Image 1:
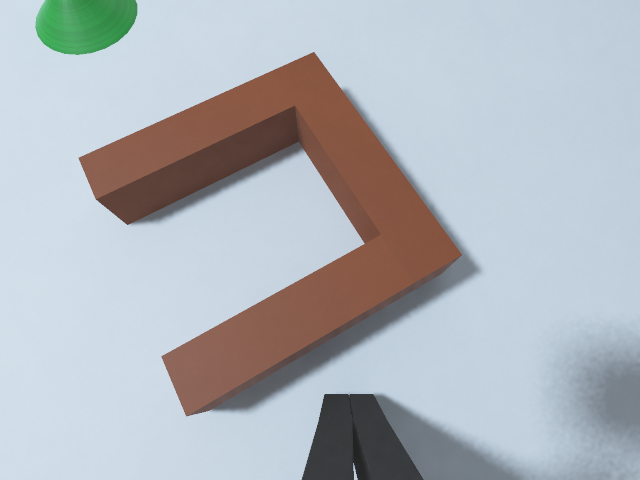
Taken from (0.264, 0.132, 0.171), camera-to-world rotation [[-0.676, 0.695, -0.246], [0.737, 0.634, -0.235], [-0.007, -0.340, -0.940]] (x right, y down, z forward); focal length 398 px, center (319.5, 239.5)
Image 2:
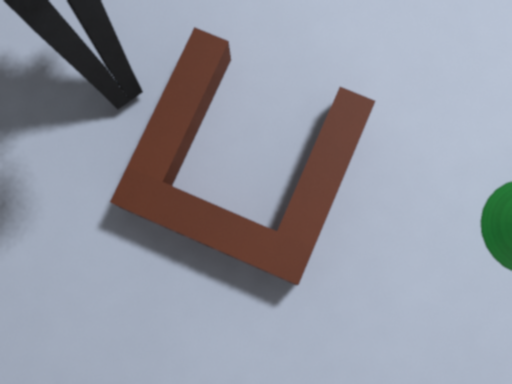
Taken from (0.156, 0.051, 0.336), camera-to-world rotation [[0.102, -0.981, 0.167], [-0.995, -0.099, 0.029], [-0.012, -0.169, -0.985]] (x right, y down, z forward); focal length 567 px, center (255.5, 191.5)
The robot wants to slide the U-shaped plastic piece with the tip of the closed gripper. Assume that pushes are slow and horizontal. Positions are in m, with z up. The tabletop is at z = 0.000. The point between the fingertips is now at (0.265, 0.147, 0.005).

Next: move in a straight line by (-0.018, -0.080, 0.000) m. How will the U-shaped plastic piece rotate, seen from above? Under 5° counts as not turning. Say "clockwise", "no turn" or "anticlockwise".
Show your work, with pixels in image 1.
The push goes from (349, 412) to (238, 246).
In image 1, it goes mostly up.
The center of mass is at (287, 206). Projected to the push's height, it's at (289, 214).
The push's line passes left of the center of mass.
Pushing up, left of the center of mass, turns it clockwise.
Answer: clockwise
